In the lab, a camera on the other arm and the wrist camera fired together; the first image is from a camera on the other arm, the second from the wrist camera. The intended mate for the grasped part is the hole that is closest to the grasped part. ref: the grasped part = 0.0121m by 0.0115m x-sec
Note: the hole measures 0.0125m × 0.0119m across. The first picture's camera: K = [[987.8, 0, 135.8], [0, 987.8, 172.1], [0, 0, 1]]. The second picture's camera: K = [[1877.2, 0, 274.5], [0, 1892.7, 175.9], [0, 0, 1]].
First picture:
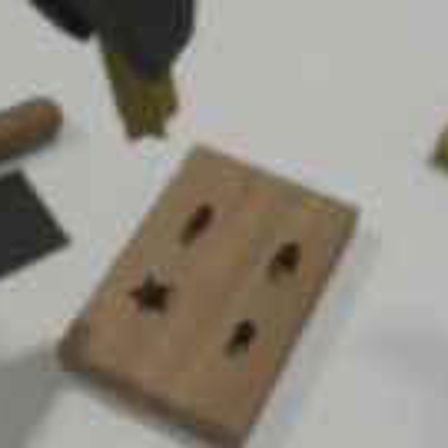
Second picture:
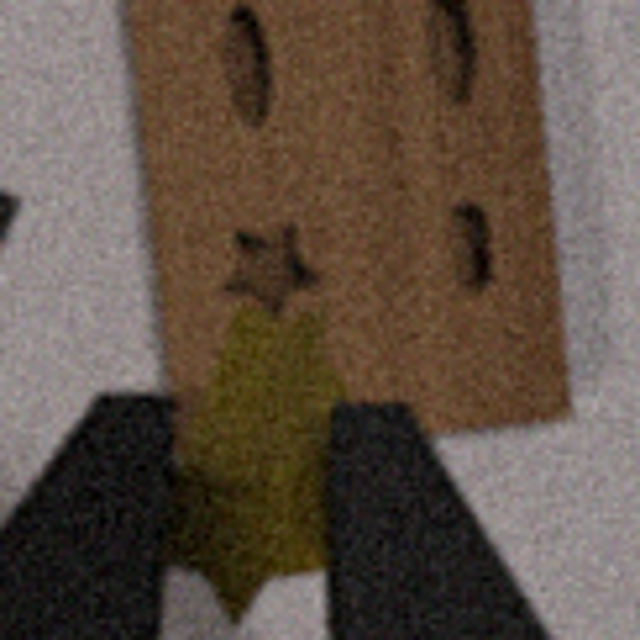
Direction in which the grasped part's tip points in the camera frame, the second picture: [0.07, -0.18, 0.98]
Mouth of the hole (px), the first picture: (151, 296)

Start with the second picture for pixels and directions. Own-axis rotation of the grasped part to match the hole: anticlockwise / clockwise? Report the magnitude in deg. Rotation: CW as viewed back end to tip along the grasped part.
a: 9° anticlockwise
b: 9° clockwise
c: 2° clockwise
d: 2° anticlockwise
a

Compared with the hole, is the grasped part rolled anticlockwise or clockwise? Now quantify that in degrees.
Clockwise, 9°
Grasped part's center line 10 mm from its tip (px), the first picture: (140, 86)
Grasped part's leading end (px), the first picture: (148, 121)
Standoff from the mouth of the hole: 64 mm

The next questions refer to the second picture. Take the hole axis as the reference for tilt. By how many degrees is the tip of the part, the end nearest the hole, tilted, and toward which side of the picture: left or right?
5° to the right

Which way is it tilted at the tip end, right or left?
right
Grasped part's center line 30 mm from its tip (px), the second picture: (249, 487)
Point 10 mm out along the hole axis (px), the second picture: (269, 279)
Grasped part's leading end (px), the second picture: (281, 363)
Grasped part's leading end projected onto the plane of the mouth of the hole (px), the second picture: (277, 276)

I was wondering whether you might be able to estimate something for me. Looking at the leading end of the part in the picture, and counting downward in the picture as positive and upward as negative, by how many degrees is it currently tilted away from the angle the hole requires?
-7°

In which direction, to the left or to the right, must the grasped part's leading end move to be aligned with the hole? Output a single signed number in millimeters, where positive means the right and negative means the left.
-1
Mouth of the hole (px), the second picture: (269, 269)
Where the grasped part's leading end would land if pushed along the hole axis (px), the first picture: (152, 300)
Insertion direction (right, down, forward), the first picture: [0.02, 0.63, 0.78]

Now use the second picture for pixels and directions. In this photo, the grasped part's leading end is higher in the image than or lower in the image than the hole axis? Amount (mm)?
Lower, 1 mm
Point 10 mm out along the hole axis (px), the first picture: (150, 273)
